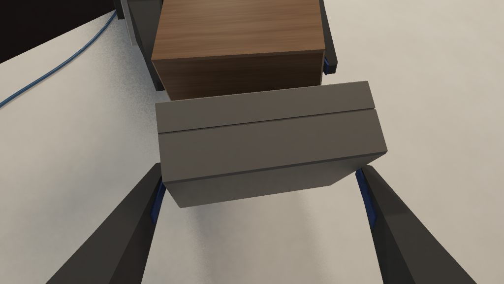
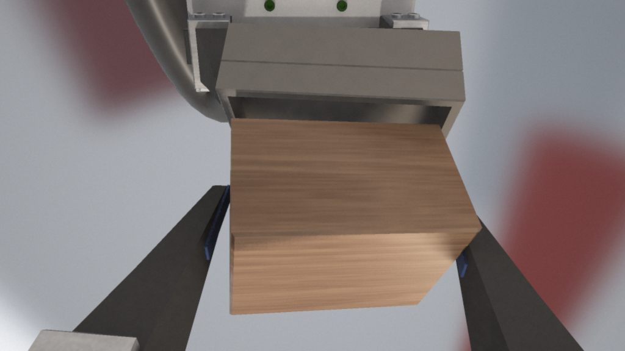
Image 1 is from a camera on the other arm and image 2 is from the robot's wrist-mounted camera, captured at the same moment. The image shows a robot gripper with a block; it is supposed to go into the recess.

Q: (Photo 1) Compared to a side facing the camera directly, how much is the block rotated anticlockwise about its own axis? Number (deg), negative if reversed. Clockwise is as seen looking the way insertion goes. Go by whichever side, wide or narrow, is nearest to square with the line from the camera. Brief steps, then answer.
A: Across its leading end, its midline runs from (171, 101) to (318, 94)
Square to the camera, that would run from (169, 95) to (317, 100)
So it's rolled about 8° clockwise
Answer: -8

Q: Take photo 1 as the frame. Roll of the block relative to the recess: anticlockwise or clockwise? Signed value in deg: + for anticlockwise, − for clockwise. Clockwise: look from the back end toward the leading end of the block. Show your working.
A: Across its leading end, its midline runs from (171, 101) to (318, 94)
Matched to the recess, that would run from (169, 93) to (316, 102)
So it's rolled about 11° clockwise
Answer: -11

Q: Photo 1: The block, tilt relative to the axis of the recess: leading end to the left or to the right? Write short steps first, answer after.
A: Leading end at (243, 98)
30 mm back along its center line: (245, 41)
If it were straight, that would be at (232, 29)
The difference has a component of 11.3 px to the right
At about 2.44 px/mm, that's 11.3 / 2.44 = 4.6 mm
Its back end leans asin(4.6 / 30) = 9° that way, so its leading end points to the left
Answer: left

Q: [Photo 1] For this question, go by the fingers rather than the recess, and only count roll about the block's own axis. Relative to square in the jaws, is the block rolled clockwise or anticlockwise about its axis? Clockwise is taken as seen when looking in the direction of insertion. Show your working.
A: Across its leading end, its midline runs from (171, 101) to (318, 94)
Square in the fingers, that would run from (169, 94) to (316, 101)
So it's rolled about 10° clockwise
Answer: clockwise

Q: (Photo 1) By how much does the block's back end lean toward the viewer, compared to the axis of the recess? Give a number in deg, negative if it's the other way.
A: -15

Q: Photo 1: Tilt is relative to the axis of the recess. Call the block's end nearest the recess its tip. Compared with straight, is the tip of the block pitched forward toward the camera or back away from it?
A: The tip is pitched forward toward the camera.
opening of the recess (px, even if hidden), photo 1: (255, 121)
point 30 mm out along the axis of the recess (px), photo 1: (243, 50)
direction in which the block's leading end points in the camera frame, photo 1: [-0.01, 0.86, -0.51]
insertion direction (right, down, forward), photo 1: [0.16, 0.95, -0.28]
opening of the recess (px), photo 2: (336, 143)
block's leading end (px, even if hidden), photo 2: (325, 171)
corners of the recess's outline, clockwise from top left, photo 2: (227, 96), (452, 106), (418, 179), (253, 170)
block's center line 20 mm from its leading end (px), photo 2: (334, 227)
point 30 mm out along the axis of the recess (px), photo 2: (330, 235)
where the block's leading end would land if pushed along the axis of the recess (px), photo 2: (327, 143)
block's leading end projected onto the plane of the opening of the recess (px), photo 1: (248, 122)

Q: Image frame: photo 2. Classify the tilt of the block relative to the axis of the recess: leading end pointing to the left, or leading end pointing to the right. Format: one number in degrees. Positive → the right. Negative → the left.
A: -11
